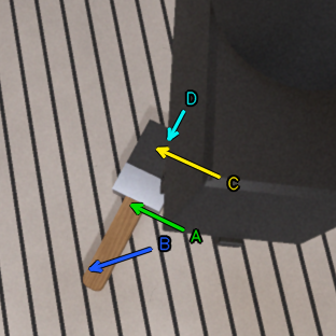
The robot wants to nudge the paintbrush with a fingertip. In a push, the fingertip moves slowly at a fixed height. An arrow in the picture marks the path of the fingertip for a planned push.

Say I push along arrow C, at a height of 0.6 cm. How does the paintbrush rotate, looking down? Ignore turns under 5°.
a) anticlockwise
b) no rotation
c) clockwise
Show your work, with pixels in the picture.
The push goes from [219, 176] to [158, 149].
In the picture, it goes mostly left.
The center of mass is at [139, 195].
The push's line passes above the center of mass.
Pushing left, above the center of mass, turns it counterclockwise.
Answer: a
